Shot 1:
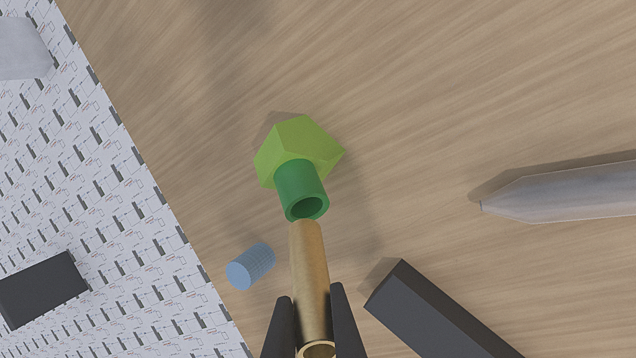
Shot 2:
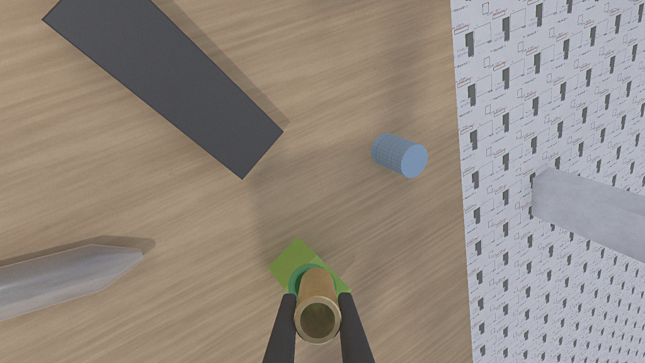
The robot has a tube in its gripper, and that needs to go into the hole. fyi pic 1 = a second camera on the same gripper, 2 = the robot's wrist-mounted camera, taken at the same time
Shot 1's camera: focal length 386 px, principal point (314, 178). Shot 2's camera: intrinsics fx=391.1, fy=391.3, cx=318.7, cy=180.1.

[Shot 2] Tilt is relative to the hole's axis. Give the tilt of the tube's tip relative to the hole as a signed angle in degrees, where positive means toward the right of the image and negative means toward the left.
-8°

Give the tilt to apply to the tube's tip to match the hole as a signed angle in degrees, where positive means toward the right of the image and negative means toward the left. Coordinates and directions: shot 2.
+8°

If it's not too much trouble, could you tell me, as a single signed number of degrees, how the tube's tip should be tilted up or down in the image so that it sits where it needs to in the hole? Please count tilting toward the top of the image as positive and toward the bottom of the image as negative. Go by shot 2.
-15°

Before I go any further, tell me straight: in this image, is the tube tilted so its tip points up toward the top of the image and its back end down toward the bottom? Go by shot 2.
Yes

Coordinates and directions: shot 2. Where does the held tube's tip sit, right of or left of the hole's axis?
Right

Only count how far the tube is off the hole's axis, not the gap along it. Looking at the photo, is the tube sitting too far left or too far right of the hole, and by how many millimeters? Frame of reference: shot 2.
Too far right, 5 mm

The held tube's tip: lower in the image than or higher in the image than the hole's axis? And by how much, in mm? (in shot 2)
0 mm

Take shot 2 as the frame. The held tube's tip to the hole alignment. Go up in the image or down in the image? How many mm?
0 mm
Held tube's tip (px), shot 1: (304, 231)
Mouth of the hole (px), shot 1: (307, 209)
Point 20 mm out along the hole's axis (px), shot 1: (320, 242)
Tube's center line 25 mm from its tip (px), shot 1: (309, 272)
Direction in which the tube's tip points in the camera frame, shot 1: [-0.11, -0.58, 0.81]
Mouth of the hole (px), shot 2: (310, 285)
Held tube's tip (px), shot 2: (317, 283)
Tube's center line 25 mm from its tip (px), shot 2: (317, 295)
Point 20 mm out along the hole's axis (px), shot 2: (303, 283)
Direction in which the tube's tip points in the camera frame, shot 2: [-0.01, 0.07, 1.00]
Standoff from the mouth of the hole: 11 mm
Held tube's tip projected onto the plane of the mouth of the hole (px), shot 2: (319, 285)
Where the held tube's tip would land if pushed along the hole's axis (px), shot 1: (298, 213)

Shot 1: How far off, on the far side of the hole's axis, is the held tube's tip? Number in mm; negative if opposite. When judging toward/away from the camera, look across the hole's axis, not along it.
0

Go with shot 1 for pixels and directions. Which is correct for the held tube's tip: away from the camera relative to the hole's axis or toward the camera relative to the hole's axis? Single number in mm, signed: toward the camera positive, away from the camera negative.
0
